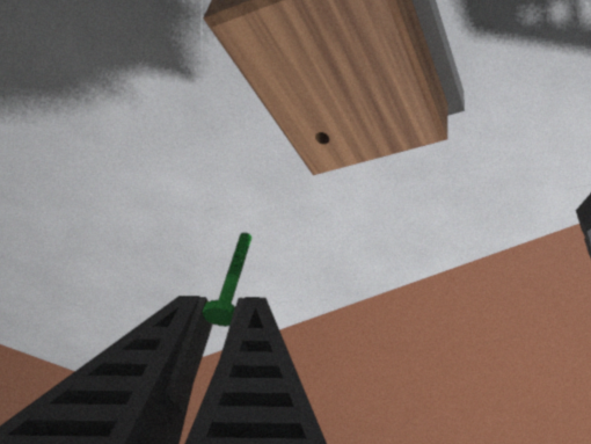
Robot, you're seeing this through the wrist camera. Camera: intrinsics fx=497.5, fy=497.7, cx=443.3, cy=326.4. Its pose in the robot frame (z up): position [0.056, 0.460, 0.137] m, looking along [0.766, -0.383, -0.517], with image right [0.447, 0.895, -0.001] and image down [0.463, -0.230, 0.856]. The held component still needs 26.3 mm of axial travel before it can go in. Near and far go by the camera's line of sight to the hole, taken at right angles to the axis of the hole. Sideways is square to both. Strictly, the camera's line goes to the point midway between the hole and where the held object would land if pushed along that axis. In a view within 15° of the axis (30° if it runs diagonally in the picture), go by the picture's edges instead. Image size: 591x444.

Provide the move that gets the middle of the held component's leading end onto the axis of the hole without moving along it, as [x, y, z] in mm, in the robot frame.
[0.2, 19.5, 0.0]
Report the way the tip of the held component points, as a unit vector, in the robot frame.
[0.07, -0.04, -1.00]
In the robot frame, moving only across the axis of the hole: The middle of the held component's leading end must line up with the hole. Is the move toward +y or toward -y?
+y
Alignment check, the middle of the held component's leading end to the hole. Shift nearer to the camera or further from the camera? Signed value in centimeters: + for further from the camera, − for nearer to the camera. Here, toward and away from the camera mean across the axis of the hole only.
-1.50
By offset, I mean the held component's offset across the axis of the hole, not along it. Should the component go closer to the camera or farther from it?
Closer
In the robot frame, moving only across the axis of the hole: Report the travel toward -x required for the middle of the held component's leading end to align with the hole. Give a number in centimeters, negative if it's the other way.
-0.02
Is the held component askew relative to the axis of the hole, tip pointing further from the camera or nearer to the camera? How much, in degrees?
Further, 4.2°
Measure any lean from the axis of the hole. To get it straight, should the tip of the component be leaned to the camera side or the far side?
Lean it 4.2° to the camera side.
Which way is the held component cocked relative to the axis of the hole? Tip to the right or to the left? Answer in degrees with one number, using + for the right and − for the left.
1.6
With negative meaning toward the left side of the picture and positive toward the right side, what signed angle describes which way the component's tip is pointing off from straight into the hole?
+1.6°
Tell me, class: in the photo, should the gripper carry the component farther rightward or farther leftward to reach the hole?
It should carry it farther rightward.
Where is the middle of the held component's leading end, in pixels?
[246, 236]
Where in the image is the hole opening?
[322, 138]
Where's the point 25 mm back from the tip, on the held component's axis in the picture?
[220, 316]
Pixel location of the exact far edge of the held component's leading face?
[245, 240]
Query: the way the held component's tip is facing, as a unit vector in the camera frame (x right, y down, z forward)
[0.00, -0.81, 0.58]
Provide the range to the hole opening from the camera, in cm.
14.4 cm
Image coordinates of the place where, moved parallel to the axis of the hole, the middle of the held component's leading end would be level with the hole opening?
[265, 164]
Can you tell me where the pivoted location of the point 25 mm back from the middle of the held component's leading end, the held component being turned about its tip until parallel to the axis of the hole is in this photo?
[223, 321]
